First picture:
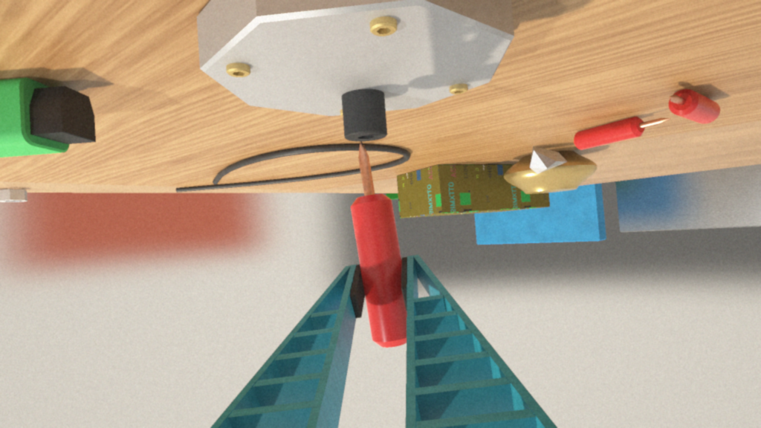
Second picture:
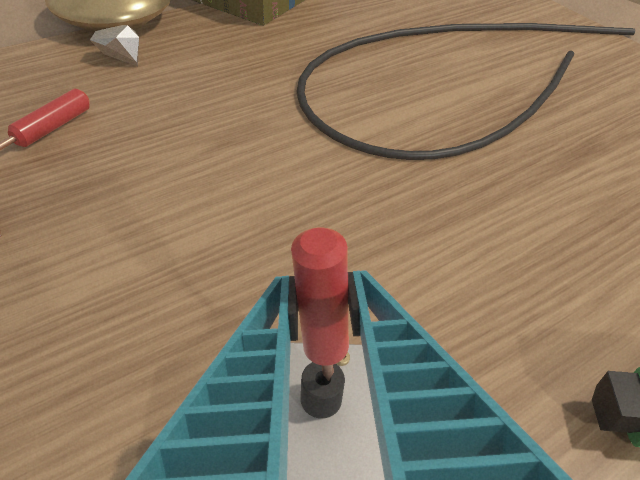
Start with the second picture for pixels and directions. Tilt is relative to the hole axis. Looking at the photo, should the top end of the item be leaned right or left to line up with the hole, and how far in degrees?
Right, 5.1°
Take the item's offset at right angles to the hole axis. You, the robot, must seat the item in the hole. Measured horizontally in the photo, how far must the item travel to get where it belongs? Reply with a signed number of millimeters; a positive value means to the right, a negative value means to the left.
-1.5 mm
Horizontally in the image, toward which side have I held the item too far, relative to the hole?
The right.
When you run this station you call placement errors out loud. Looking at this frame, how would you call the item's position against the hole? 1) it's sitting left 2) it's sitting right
2
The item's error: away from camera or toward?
Toward the camera.
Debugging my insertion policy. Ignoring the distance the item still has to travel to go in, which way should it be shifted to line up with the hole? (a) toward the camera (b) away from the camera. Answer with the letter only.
b
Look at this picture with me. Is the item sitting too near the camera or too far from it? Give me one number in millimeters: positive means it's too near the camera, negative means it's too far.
+1.2 mm
